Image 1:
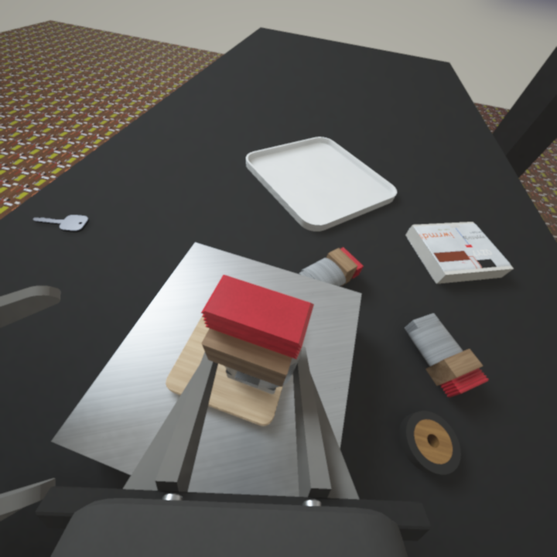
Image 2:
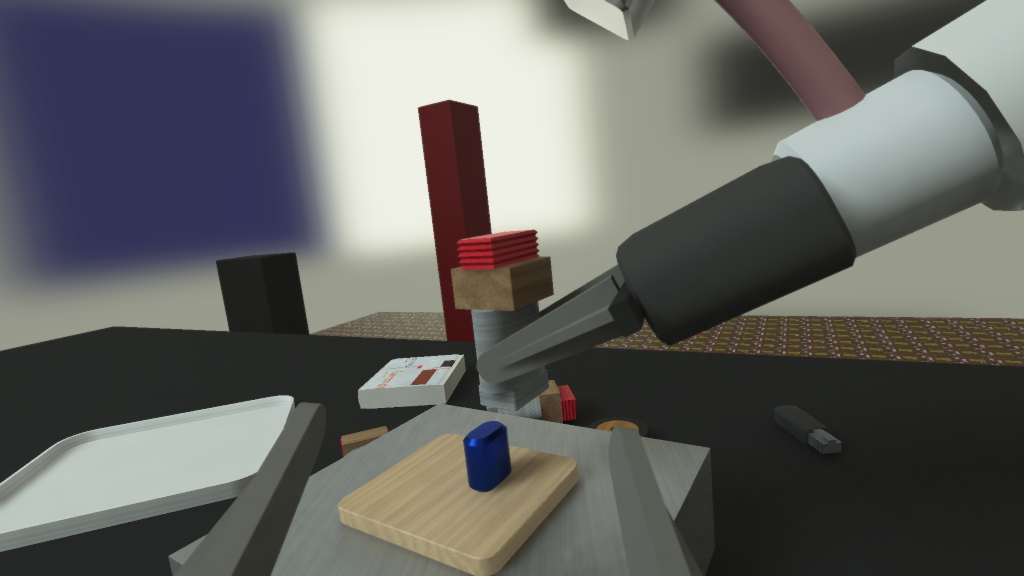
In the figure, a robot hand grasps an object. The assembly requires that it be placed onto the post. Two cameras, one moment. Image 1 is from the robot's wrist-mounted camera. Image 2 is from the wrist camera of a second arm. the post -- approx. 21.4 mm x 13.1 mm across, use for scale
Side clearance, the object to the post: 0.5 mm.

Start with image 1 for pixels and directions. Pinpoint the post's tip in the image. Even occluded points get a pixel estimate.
(239,354)
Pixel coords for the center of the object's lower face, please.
(256,369)
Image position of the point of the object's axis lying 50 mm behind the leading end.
(258,329)
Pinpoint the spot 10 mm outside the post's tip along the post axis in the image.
(239,347)
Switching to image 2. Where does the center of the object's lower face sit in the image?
(515,396)
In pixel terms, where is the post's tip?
(484,429)
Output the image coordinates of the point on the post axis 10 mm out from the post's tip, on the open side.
(482,406)
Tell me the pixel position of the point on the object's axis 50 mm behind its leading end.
(503,278)
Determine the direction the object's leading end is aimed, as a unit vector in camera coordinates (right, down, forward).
[0.10, 0.98, 0.16]
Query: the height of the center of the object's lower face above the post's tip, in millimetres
10.4 mm
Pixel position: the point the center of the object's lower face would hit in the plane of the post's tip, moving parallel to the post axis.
(518,419)
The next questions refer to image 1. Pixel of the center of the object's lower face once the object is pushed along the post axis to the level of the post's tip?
(255,374)
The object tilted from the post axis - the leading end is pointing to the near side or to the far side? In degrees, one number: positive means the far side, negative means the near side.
0
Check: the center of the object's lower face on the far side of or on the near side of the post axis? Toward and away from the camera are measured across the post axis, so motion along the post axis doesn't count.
Near side
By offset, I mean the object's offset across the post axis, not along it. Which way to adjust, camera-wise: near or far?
Far.
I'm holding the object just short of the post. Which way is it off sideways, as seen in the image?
Right.
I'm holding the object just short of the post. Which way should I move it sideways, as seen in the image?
Left.
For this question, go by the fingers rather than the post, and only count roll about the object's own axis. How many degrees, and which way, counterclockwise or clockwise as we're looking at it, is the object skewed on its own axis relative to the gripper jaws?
16 degrees clockwise
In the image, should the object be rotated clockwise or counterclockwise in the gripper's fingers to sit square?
counterclockwise
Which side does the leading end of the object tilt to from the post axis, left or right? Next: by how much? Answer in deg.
0°
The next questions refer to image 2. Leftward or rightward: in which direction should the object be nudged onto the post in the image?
Leftward
